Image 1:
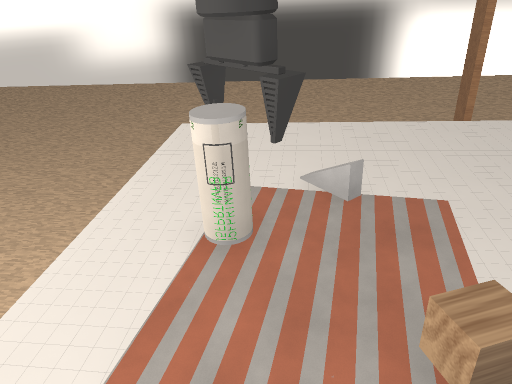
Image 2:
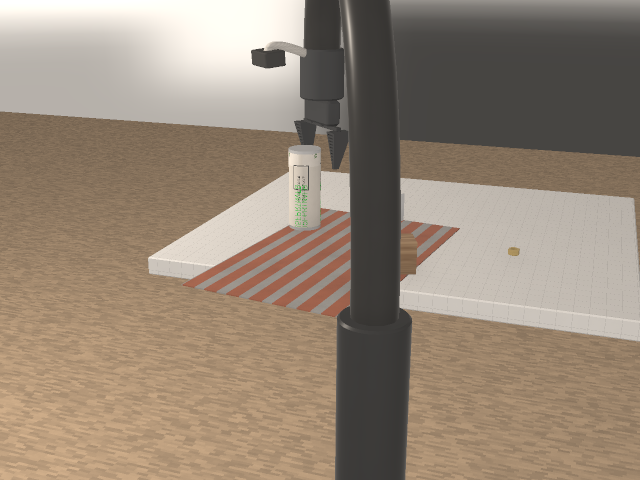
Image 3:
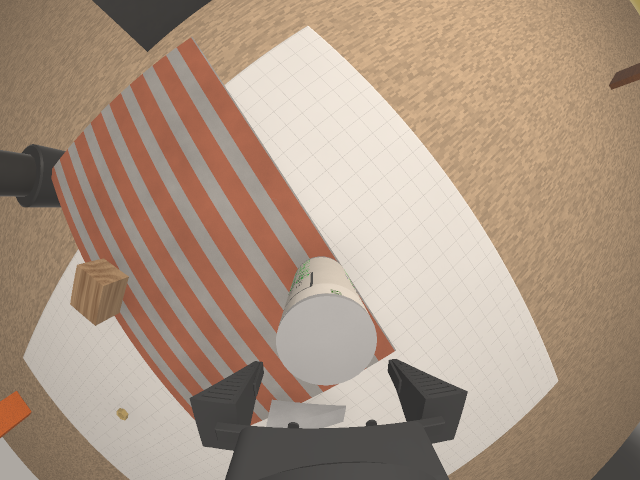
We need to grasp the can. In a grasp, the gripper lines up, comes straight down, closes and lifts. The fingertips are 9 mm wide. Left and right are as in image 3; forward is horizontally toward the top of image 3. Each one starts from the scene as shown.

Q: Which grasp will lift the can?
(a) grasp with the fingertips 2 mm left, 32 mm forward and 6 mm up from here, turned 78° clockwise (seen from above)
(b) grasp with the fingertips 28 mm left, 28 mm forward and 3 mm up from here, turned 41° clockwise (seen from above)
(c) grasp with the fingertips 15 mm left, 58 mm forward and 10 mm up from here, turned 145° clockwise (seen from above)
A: (a)
